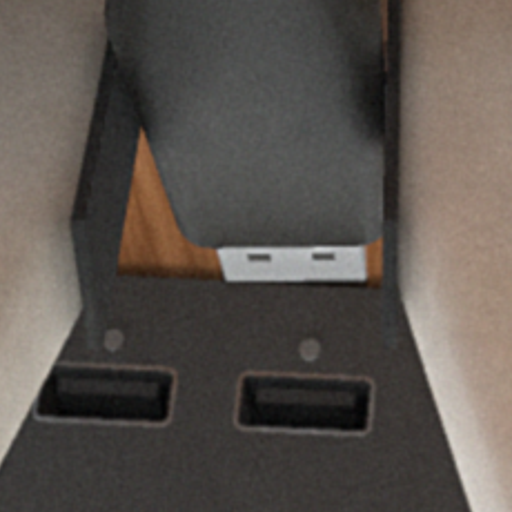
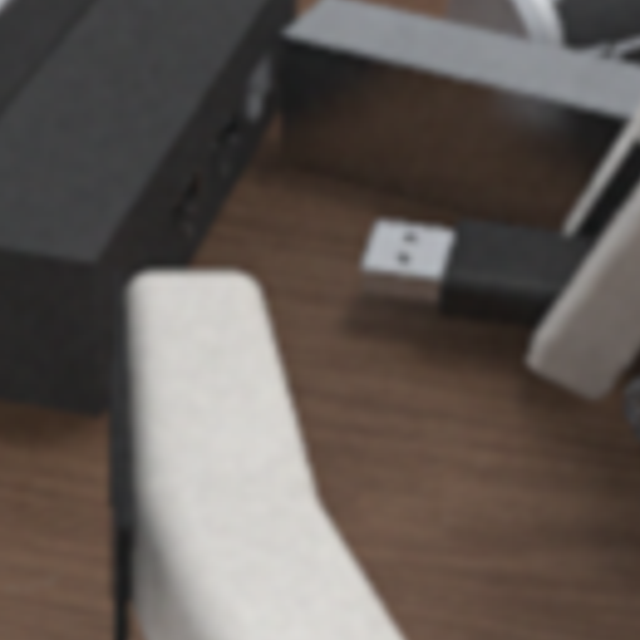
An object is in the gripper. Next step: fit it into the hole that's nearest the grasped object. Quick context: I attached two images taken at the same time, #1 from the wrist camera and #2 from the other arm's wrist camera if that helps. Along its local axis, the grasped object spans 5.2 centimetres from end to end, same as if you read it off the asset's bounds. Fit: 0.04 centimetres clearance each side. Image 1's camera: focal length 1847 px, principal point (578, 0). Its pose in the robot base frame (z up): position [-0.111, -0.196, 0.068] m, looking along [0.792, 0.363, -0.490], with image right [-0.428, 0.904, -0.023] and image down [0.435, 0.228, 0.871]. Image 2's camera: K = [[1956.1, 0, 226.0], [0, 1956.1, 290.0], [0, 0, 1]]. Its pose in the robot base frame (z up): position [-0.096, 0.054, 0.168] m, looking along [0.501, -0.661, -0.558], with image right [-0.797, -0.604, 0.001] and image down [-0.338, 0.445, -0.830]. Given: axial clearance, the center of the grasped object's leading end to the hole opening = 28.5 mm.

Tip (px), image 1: (297, 256)
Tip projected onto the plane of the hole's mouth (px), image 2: (187, 225)
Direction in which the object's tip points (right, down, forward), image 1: [-0.06, 0.48, 0.87]
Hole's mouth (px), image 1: (304, 403)
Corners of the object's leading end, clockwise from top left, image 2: (377, 220), (376, 244), (360, 290), (360, 266)

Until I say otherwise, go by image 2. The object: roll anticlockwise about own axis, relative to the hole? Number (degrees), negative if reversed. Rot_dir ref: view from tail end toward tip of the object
+3
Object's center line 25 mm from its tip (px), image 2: (536, 278)
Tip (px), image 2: (368, 255)
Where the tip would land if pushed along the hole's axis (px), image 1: (310, 361)
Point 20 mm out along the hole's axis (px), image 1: (295, 336)

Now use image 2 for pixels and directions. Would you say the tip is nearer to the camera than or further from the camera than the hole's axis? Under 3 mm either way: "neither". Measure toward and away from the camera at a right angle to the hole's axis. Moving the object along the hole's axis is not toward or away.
neither

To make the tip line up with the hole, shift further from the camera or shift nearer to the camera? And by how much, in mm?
Nearer, 2 mm

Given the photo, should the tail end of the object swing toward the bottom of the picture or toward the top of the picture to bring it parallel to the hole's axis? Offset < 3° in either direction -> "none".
none
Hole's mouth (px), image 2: (187, 201)
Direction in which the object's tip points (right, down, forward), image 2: [-0.97, -0.14, 0.22]
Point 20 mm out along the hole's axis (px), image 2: (314, 221)
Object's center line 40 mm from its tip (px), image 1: (252, 42)
